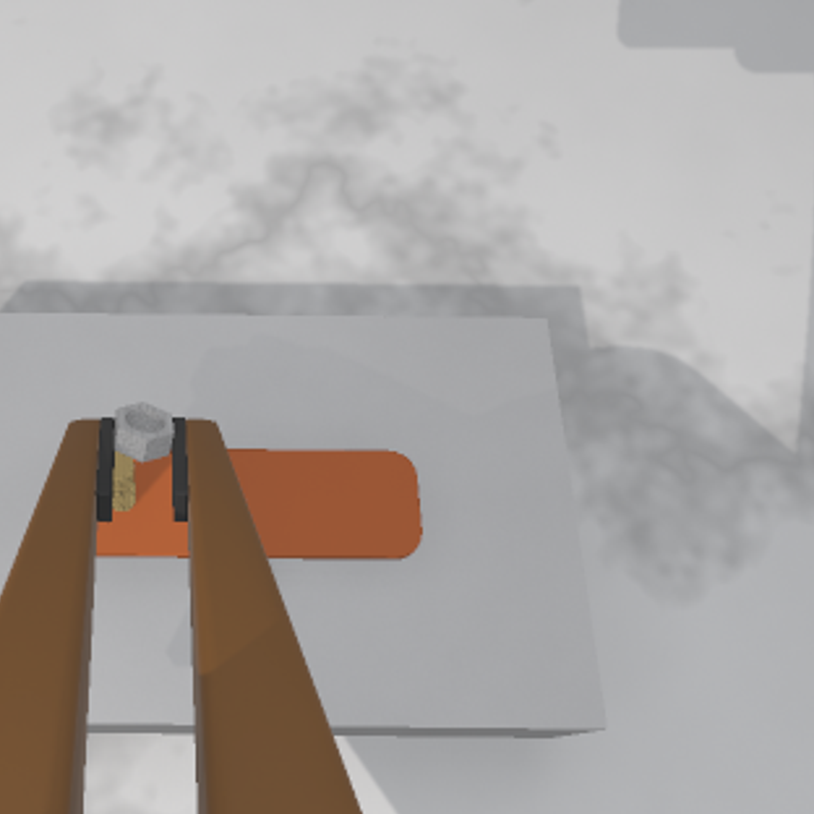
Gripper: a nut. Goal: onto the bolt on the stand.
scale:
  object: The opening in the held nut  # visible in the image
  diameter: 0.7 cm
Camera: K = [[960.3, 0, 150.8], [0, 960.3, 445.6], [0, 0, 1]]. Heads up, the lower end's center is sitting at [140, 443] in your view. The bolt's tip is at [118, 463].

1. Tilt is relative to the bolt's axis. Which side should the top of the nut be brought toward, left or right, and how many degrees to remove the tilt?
Left, 12.0°
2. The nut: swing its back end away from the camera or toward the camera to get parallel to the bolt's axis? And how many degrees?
toward, 31.8 degrees
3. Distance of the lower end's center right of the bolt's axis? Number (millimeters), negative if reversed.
4.2
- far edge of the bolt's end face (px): [117, 449]
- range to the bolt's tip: 17.9 cm
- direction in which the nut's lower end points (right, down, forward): [-0.17, 0.78, 0.60]
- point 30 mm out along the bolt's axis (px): [112, 400]
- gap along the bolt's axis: 11.9 mm
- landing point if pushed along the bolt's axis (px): [141, 466]
